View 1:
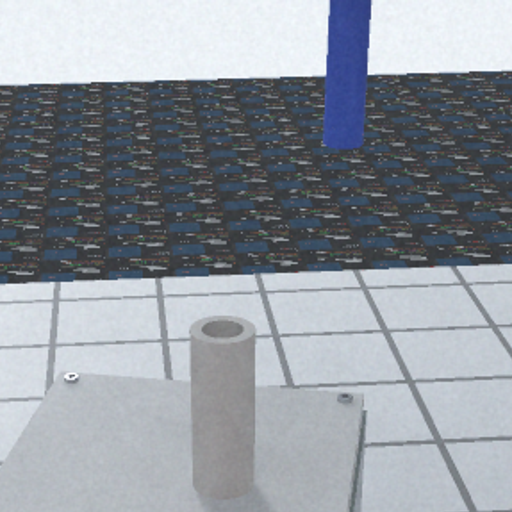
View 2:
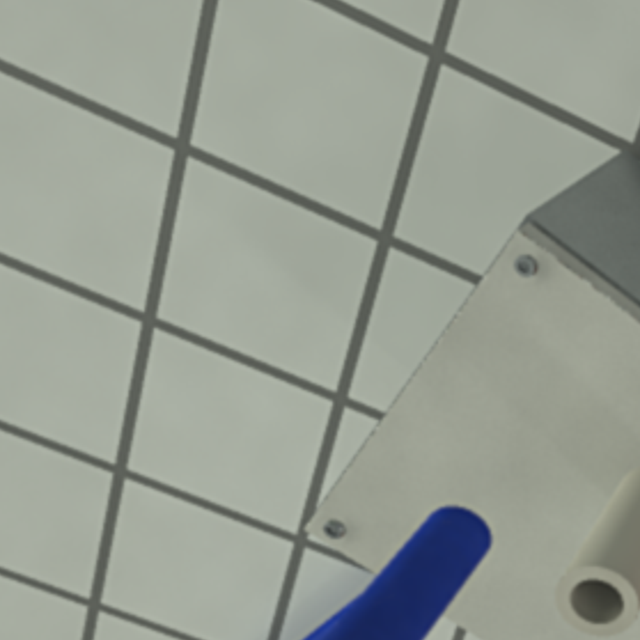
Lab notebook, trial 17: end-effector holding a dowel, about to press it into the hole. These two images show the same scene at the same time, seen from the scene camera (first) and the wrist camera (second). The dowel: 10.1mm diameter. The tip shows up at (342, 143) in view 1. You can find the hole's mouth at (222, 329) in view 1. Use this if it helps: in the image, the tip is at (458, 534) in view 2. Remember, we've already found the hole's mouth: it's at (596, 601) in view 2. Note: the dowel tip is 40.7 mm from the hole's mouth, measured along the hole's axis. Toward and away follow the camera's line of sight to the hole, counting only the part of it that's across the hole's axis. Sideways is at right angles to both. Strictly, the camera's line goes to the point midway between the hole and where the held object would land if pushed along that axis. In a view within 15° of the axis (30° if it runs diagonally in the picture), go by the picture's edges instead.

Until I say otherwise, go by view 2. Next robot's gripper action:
Shift the dowel 25.7 mm right and 28.7 mm away from the camera. Then slide it straight in.
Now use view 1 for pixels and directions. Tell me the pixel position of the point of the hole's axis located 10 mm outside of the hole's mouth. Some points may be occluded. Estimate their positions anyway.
(222, 292)
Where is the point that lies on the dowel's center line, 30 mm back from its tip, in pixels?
(349, 20)
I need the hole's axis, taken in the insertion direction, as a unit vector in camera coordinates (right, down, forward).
[0.01, 0.87, 0.49]
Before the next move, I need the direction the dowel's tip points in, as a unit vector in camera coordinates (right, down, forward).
[0.00, 0.86, 0.51]
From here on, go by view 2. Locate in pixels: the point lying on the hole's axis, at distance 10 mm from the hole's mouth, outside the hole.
(581, 629)
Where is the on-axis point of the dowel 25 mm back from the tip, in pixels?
(386, 625)
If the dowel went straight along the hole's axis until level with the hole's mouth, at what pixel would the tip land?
(547, 428)
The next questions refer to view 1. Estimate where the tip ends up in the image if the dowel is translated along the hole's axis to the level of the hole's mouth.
(336, 292)
